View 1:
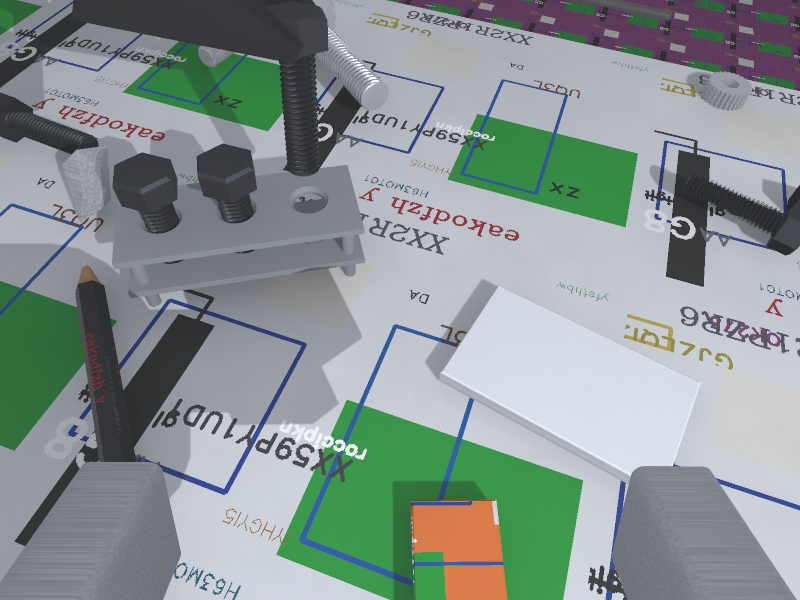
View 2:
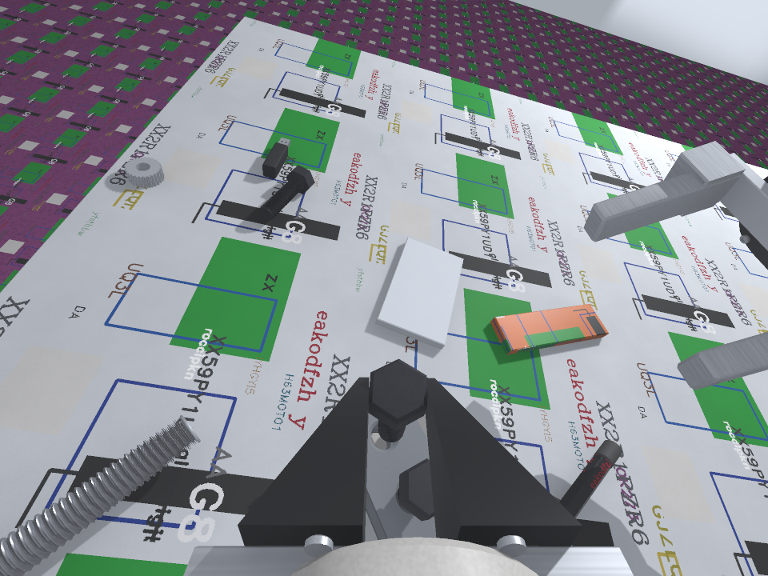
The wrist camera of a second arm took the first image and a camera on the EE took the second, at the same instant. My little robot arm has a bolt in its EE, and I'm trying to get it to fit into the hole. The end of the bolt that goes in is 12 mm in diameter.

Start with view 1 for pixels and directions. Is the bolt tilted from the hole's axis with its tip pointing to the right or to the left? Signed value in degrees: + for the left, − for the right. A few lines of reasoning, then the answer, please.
Tip at [303, 168]
50 mm back along its center line: [295, 25]
If it were straight, that would be at [287, 39]
The difference has a component of 9.3 px to the right
At about 3.31 px/mm, that's 9.3 / 3.31 = 2.8 mm
Its rear end leans asin(2.8 / 50) = 3° that way, so its tip points to the left
So: 3
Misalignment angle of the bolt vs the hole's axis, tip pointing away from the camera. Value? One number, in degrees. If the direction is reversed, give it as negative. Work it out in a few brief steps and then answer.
If it were straight, the bolt would be seen about 49° from end-on
It's seen about 60° from end-on
Its rear end leans 60 - 49 = 11° further from the camera, so its tip points nearer to the camera
So: -11
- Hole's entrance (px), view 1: [308, 199]
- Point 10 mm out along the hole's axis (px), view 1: [306, 180]
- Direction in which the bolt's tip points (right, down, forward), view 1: [-0.06, 0.74, 0.67]
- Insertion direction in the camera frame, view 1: [-0.04, 0.60, 0.80]
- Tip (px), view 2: [390, 428]
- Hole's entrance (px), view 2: [383, 435]
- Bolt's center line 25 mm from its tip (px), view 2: [393, 413]
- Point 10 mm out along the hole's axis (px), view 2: [388, 430]
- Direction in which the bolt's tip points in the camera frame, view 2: [-0.03, 0.56, 0.83]
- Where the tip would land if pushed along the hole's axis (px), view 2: [383, 437]
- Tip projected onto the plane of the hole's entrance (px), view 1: [307, 198]
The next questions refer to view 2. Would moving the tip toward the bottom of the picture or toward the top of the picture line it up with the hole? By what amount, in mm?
Up, 0.7 mm
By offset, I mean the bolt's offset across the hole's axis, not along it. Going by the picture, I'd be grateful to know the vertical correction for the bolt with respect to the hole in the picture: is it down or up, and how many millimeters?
Up, 0.7 mm
